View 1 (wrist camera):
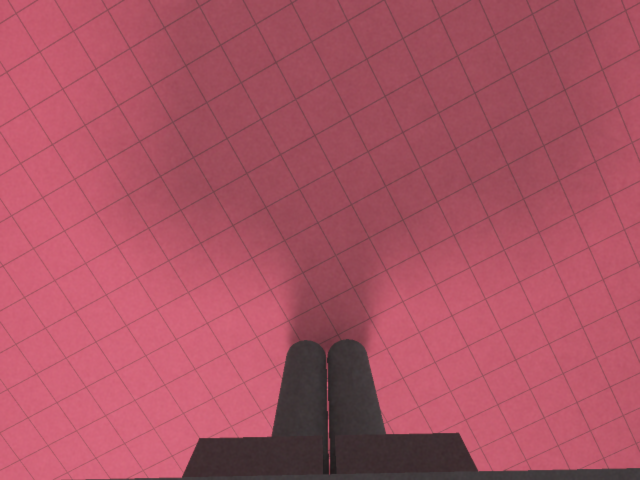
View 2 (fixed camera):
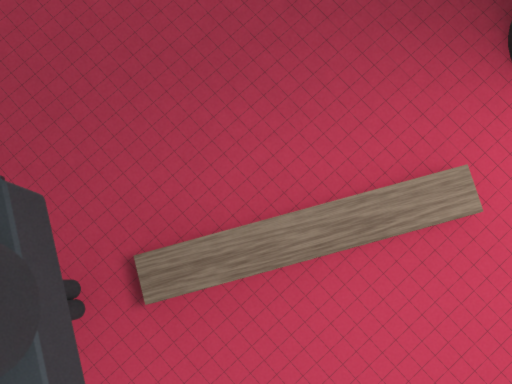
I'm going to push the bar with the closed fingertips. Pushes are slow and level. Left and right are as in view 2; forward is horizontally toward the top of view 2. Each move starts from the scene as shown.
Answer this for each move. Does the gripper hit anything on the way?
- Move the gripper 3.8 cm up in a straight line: No
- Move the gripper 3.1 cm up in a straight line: No
